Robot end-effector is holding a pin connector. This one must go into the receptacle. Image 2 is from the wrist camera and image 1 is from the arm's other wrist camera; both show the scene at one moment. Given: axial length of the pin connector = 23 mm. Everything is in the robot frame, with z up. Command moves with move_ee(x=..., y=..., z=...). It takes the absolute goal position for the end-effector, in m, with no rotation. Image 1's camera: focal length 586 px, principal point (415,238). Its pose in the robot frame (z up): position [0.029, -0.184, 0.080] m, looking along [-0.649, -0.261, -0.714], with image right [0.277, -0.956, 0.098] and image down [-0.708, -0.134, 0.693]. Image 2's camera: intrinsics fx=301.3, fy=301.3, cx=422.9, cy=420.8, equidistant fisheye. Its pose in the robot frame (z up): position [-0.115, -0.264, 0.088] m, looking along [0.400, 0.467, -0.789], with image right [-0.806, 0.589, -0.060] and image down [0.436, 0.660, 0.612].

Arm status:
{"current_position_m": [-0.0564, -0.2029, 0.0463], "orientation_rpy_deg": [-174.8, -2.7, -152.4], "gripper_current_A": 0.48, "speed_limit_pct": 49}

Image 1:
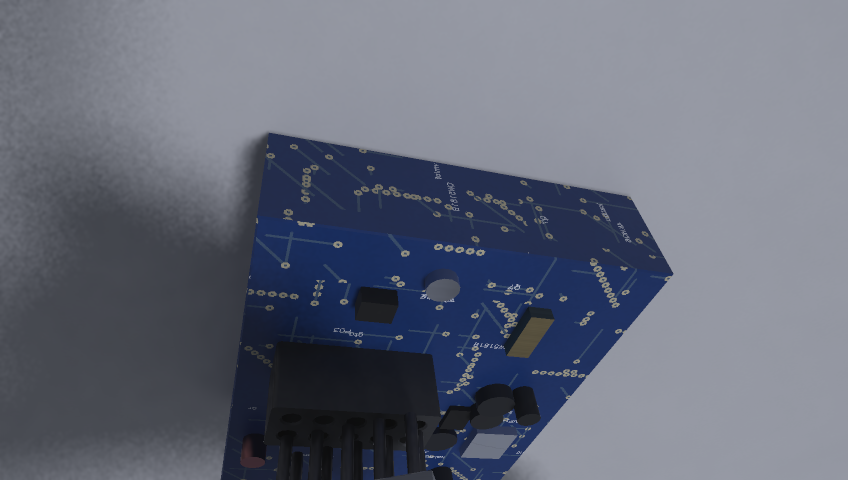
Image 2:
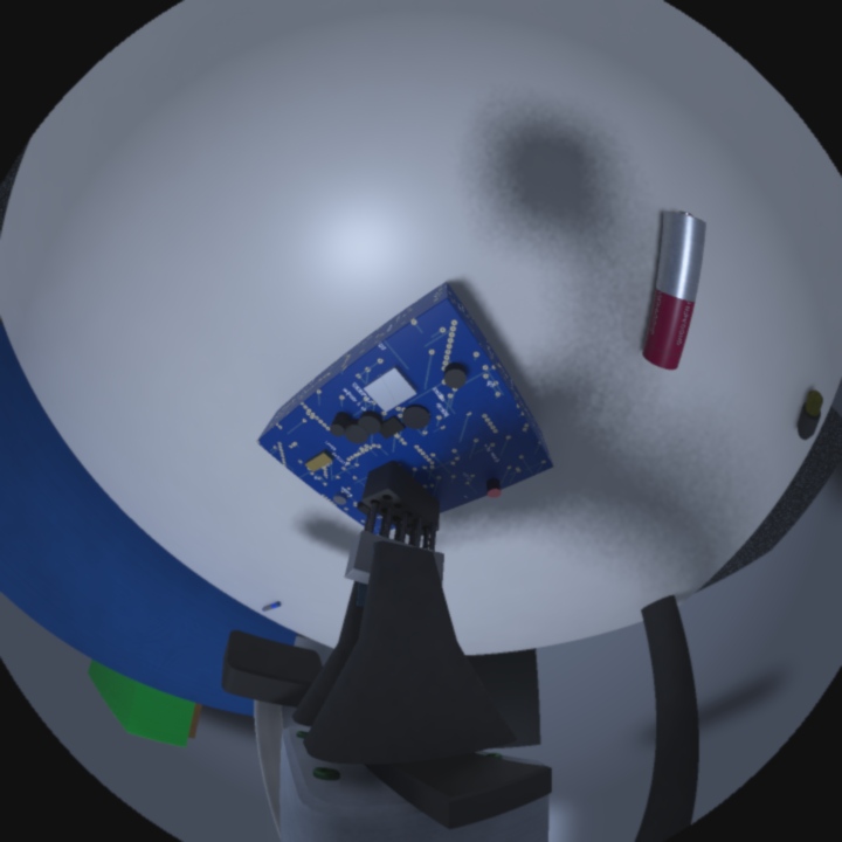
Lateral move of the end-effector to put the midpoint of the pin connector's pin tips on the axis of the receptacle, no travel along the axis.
move_ee(x=-0.0559, y=-0.2028, z=0.0463)
